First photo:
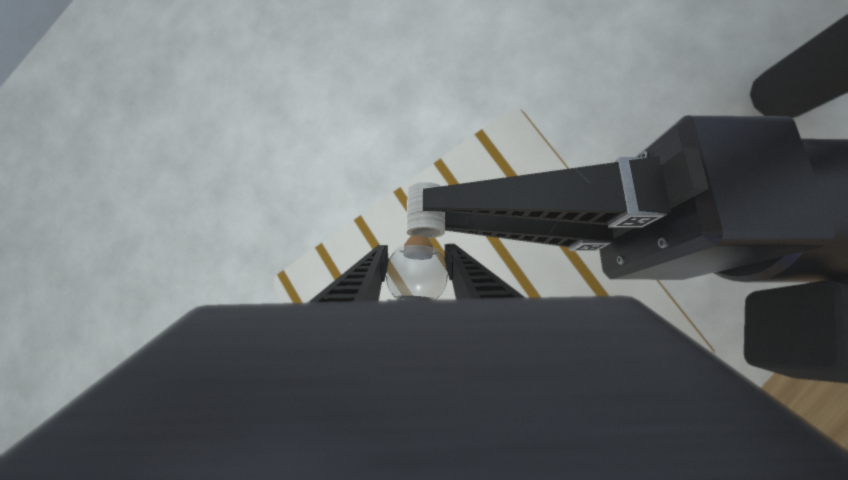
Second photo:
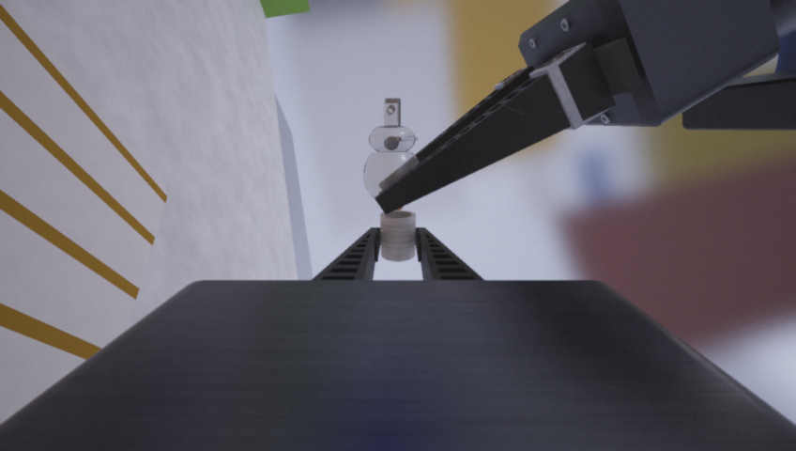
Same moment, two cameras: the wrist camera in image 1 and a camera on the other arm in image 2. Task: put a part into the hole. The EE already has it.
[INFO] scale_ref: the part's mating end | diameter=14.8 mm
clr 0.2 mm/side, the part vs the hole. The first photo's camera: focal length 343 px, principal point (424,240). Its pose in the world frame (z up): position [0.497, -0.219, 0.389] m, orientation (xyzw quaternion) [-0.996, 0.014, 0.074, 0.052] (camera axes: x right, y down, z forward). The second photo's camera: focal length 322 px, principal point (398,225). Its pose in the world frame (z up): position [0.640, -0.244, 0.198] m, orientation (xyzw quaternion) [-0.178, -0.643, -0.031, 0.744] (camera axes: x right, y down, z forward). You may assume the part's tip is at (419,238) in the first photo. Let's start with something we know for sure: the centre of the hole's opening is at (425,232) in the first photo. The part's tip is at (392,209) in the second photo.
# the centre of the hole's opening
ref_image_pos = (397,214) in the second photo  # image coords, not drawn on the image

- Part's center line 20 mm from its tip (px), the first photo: (416,277)
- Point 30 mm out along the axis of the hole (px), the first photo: (425,292)
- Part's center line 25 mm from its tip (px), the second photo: (392,162)
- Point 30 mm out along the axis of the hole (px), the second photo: (397,158)
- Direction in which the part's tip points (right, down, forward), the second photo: [0.00, 0.97, 0.23]
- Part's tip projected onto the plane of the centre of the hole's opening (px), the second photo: (392,212)
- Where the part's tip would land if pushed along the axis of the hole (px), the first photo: (419,234)
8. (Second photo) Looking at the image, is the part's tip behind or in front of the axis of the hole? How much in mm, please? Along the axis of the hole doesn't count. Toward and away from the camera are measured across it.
Behind, 3.4 mm
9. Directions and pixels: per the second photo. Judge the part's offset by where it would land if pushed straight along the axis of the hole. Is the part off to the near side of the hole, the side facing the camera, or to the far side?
far
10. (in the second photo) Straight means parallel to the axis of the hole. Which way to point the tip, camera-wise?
Away from the camera.
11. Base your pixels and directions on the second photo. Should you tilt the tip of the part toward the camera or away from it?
away
